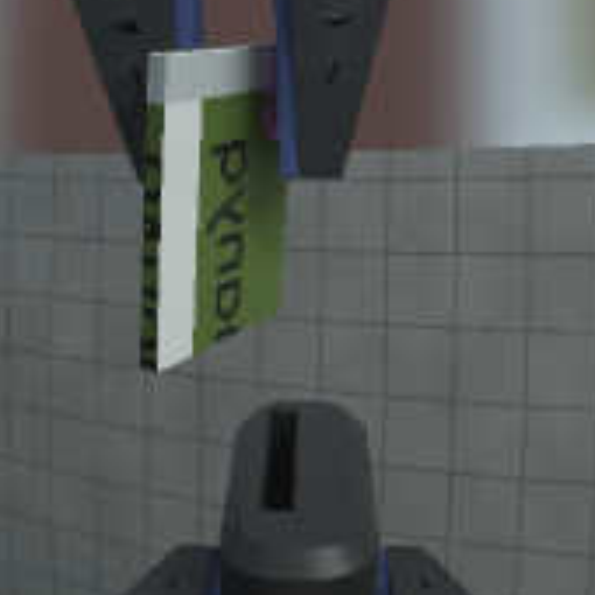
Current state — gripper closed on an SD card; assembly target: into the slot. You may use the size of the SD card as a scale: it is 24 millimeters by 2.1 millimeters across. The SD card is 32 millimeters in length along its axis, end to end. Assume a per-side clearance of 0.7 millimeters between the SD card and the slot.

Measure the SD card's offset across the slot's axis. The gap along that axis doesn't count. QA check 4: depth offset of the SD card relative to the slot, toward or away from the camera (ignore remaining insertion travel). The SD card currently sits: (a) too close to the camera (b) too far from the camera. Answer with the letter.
a

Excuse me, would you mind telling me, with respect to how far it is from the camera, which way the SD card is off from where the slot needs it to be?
Too near the camera

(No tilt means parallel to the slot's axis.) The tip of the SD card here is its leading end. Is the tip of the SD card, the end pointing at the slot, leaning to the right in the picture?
No

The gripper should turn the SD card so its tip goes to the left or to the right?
So the tip goes to the right.

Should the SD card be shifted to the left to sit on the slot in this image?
No

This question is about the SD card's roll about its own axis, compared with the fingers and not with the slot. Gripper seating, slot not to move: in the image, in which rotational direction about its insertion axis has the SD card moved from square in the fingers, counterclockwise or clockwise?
Clockwise

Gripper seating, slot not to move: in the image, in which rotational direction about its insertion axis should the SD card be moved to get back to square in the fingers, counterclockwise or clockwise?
Counterclockwise

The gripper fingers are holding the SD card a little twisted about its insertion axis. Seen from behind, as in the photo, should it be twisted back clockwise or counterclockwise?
Counterclockwise

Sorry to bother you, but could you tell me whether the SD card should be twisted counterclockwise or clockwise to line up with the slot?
Counterclockwise
